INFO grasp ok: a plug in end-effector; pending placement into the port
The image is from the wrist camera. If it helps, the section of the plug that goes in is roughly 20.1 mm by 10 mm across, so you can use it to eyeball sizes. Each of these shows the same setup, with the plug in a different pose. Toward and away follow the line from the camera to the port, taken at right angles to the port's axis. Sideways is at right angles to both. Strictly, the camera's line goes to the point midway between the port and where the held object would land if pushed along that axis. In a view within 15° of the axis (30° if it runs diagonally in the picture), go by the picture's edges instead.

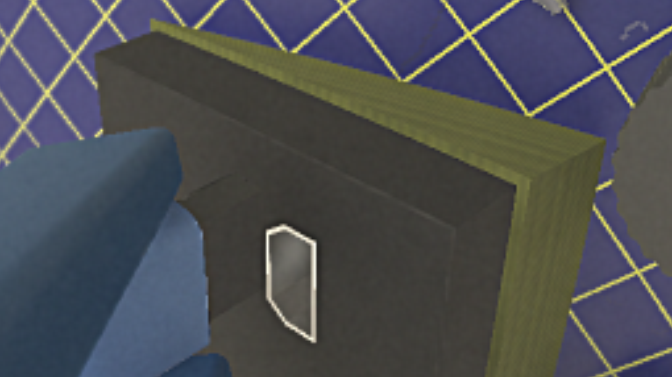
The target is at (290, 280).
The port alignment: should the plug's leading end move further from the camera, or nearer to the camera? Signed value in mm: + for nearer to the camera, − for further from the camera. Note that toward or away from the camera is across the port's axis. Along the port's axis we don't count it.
-11.0
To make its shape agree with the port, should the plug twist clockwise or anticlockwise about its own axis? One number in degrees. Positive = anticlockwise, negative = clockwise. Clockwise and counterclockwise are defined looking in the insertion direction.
4.1
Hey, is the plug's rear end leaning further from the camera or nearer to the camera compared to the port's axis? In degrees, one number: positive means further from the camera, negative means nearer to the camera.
3.6

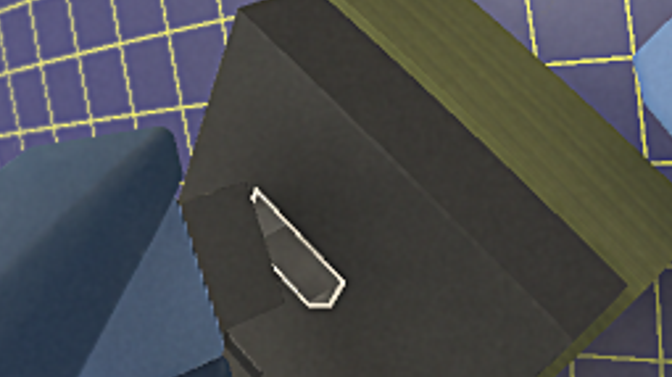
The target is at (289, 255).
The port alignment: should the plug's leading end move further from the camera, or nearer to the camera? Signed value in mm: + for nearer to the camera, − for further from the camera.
-2.6
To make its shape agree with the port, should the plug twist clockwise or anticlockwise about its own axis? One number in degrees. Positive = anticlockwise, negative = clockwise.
34.2
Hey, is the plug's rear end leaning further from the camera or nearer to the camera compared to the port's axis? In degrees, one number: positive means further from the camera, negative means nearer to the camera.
3.3

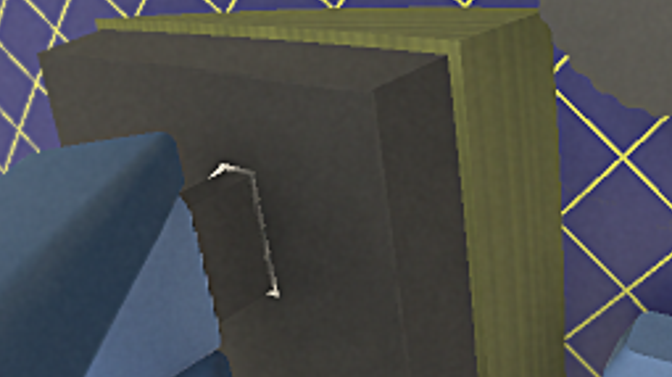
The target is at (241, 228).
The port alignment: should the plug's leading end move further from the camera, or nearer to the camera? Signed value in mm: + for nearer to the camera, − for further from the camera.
0.0
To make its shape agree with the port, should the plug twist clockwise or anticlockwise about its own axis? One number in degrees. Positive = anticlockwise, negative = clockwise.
0.0
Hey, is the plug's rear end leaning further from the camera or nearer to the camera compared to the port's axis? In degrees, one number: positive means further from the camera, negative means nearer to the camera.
0.0

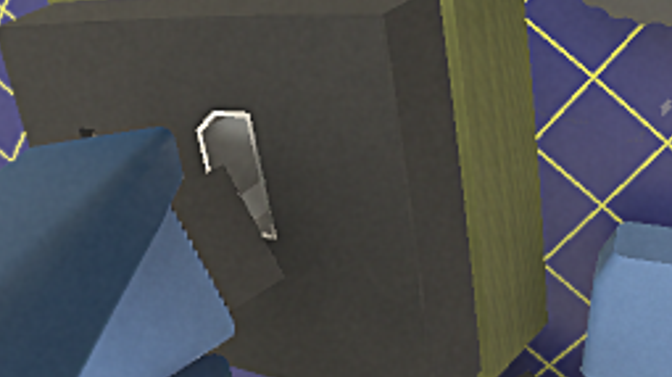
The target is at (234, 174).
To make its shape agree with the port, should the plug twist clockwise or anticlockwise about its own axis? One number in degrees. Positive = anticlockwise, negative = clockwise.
-29.3
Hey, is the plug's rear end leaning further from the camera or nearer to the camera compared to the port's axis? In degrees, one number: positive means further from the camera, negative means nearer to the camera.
7.3

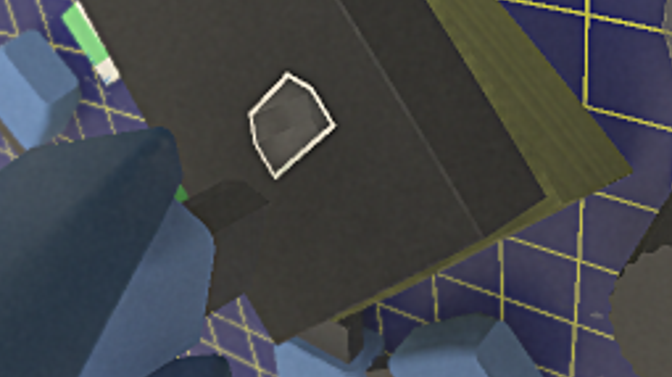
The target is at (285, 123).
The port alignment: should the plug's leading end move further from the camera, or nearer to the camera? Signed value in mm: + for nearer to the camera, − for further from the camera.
2.6
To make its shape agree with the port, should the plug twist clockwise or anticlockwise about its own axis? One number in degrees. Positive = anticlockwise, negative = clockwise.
-27.3
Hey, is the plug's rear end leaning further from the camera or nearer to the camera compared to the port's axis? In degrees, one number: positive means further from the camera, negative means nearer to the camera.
-2.5

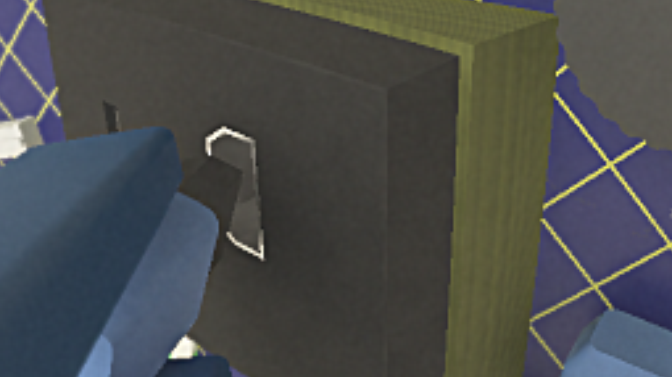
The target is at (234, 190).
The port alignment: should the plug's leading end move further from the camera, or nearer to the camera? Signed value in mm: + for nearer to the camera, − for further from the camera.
2.2
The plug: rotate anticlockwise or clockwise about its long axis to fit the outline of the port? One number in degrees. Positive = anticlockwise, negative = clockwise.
21.3
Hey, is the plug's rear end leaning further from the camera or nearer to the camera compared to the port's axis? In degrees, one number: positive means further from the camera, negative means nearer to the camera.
-13.3

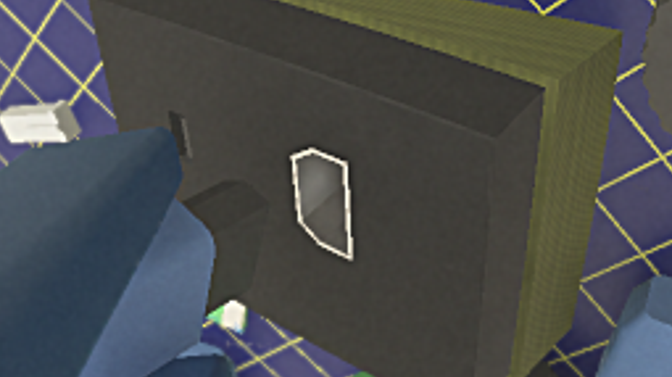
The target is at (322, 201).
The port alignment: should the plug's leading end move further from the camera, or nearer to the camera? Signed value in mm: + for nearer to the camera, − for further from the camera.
-3.2
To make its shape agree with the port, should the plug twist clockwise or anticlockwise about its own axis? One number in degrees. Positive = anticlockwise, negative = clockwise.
13.8

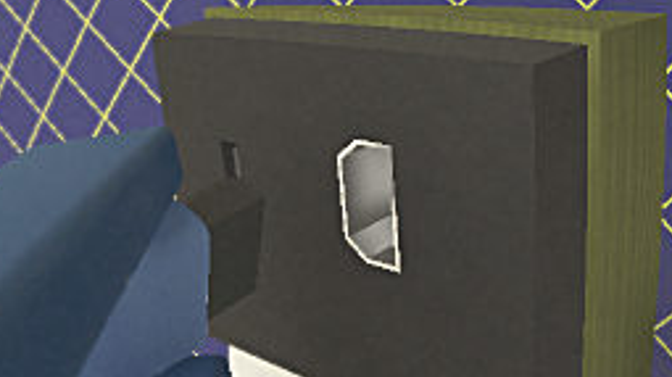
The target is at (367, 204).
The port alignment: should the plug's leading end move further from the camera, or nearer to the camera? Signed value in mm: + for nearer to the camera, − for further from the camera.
8.9
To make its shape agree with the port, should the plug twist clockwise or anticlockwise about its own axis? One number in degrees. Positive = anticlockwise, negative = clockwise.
21.5
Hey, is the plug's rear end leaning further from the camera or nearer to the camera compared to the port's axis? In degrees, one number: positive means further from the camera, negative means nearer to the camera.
2.4
